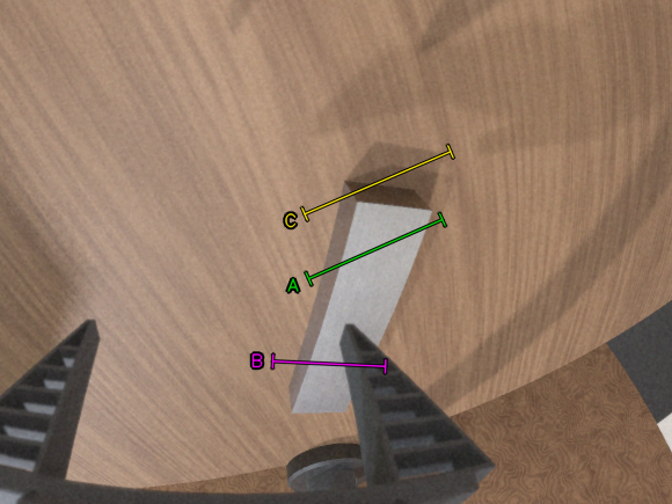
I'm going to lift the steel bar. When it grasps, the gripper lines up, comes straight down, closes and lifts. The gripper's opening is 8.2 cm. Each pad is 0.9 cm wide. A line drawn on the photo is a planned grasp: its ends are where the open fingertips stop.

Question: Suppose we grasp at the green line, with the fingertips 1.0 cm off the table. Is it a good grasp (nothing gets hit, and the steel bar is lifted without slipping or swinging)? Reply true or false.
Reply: false
